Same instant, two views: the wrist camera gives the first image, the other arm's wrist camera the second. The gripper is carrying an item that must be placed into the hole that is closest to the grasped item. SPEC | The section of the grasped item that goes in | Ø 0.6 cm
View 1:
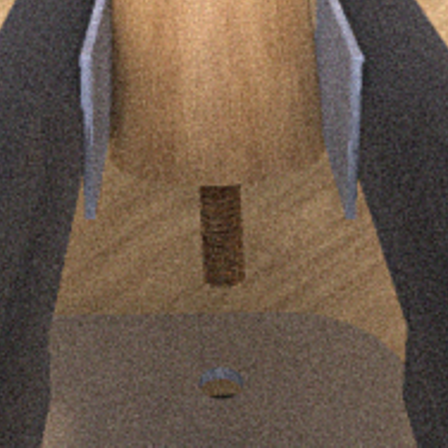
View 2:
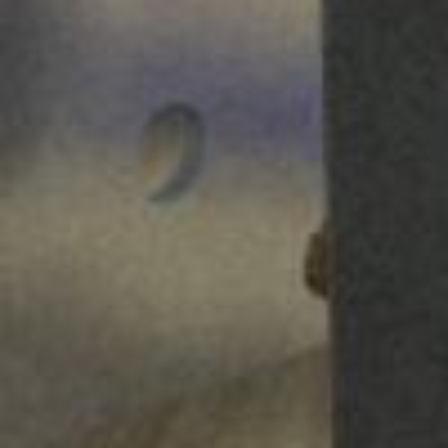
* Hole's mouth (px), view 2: (170, 153)
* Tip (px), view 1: (224, 280)
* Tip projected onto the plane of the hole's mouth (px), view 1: (224, 370)
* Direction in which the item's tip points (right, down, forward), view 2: [-0.84, -0.35, 0.41]
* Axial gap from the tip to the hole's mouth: 1.36 cm
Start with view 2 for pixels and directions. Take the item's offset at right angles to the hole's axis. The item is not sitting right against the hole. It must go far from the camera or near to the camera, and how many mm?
Near to the camera, by 0.6 mm.
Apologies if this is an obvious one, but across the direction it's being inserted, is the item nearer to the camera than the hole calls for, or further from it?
further
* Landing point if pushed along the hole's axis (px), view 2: (163, 196)
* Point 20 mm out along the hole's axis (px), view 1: (221, 247)
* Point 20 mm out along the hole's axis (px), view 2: (421, 232)
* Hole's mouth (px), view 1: (221, 382)
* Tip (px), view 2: (332, 250)
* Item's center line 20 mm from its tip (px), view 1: (217, 137)
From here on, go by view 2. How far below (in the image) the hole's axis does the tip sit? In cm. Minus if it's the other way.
0.26
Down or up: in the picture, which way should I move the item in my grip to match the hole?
up
